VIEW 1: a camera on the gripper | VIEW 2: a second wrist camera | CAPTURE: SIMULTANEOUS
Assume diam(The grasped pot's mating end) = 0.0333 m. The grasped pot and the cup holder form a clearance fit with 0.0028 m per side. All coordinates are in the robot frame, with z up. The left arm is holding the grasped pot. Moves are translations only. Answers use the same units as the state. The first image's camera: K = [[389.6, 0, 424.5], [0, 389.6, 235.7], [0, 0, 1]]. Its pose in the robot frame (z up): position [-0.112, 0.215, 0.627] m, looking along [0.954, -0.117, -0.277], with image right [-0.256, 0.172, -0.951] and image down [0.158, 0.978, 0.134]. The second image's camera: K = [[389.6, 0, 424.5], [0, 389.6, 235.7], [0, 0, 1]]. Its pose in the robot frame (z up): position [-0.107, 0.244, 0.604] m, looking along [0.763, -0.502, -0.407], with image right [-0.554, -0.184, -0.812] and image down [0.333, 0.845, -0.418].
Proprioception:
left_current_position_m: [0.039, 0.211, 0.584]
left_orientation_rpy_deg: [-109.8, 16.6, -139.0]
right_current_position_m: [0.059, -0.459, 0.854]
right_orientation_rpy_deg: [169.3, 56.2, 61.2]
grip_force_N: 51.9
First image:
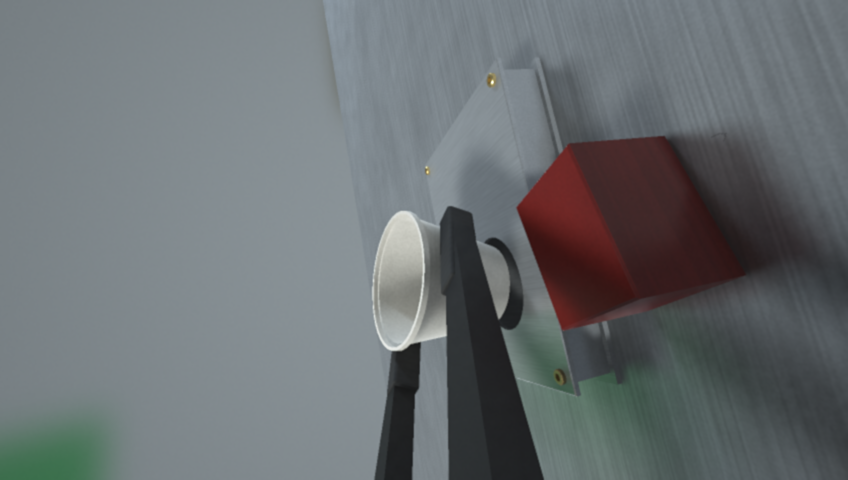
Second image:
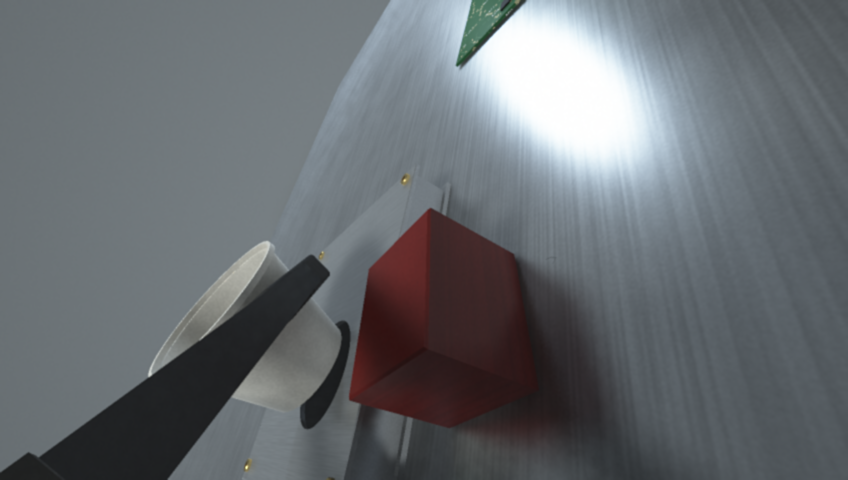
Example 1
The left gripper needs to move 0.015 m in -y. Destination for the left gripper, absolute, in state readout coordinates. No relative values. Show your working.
Now at [0.039, 0.211, 0.584]
Move by [0.000, -0.015, 0.000]
x: 0.039 + 0.000 = 0.039
y: 0.211 - 0.015 = 0.196
z: 0.584 + 0.000 = 0.584
Answer: [0.039, 0.196, 0.584]
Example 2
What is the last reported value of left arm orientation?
[-109.8, 16.6, -139.0]
